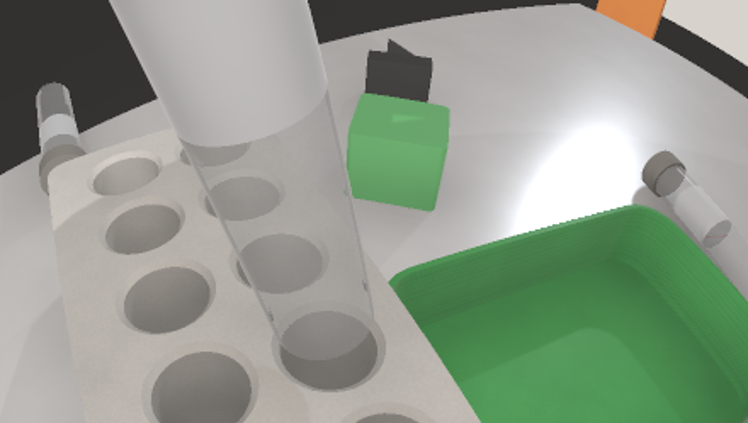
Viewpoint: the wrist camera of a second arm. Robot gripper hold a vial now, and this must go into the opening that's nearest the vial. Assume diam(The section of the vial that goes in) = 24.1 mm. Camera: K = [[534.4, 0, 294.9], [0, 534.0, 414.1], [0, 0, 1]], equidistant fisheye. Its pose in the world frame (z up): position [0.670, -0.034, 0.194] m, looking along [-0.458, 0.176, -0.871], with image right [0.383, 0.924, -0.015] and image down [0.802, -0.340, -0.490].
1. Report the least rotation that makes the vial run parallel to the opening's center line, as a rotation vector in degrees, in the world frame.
[-13, 1, 0]
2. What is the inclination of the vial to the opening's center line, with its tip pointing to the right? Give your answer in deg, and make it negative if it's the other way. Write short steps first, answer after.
Tip at (323, 318)
50 mm back along its center line: (266, 149)
If it were straight, that would be at (330, 130)
The difference has a component of 62.5 px to the left
At about 6.09 px/mm, that's 62.5 / 6.09 = 10.3 mm
Its tail end leans asin(10.3 / 50) = 12° that way, so its tip points to the right
=> 12
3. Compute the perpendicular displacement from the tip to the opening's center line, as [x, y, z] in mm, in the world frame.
[-0.4, 2.0, 0.0]
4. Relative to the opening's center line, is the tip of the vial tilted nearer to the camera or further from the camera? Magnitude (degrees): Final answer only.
Further, 5°
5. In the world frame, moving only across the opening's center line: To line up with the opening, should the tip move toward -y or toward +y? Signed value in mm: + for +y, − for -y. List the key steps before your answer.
Move to the right ≈ 1.6 mm, along [0.45, 0.89, 0.00]
Move further from the camera ≈ 1.2 mm, along [-0.89, 0.45, 0.00]
y: 1.6 × 0.89 + 1.2 × 0.45 = 2.0 mm
=> 2.0
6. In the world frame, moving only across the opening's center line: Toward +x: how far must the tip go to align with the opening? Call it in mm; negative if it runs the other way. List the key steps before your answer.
Move to the right ≈ 1.6 mm, along [0.45, 0.89, 0.00]
Move further from the camera ≈ 1.2 mm, along [-0.89, 0.45, 0.00]
x: 1.6 × 0.45 + 1.2 × -0.89 = -0.3 mm
=> -0.3
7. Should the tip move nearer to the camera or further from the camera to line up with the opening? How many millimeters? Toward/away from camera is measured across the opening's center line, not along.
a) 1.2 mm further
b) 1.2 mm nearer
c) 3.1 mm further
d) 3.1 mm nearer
a
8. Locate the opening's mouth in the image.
(328, 343)
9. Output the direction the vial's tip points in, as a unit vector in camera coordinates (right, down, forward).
[0.23, 0.41, 0.88]
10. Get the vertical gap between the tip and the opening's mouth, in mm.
11.4 mm
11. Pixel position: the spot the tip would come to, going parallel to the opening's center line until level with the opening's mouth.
(322, 347)
